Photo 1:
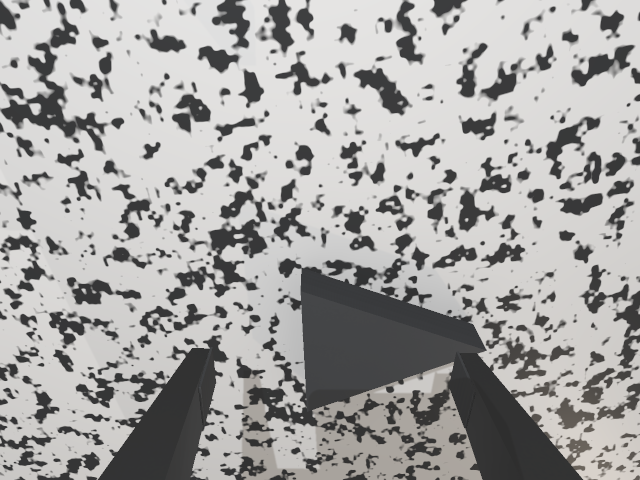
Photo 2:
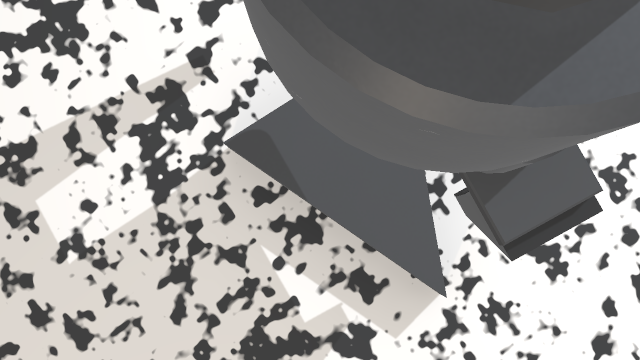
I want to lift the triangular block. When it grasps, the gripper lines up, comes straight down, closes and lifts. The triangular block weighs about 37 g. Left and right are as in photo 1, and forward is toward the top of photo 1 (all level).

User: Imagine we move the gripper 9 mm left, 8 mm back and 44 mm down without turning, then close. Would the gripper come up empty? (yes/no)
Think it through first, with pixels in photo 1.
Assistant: Open fingertips: (214, 304) and (397, 308)
Their height above the table: 6 mm
Way in: a finger hits the triangular block at (404, 323).
Answer: yes

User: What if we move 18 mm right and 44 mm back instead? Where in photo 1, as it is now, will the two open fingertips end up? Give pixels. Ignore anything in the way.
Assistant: (276, 459) and (484, 461)

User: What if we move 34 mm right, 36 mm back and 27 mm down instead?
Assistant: (320, 384) and (504, 387)

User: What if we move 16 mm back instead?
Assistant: (219, 403) and (445, 406)

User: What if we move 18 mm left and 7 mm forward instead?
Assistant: (153, 347) and (398, 351)
